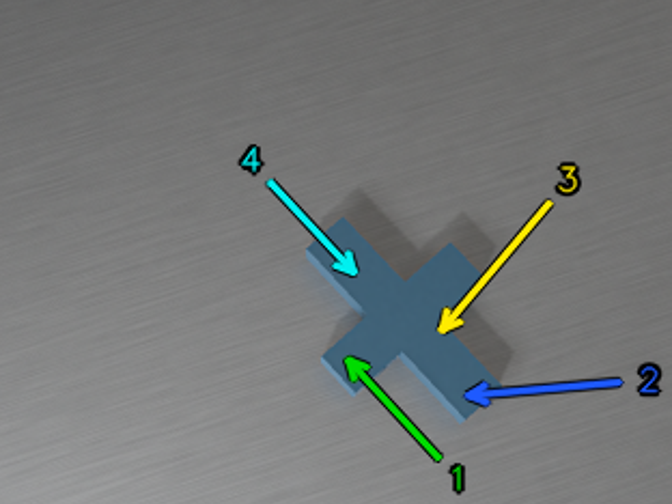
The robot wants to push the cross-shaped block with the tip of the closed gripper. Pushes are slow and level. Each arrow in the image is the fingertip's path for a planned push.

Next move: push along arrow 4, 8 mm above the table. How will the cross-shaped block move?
It slides along with almost no turn.
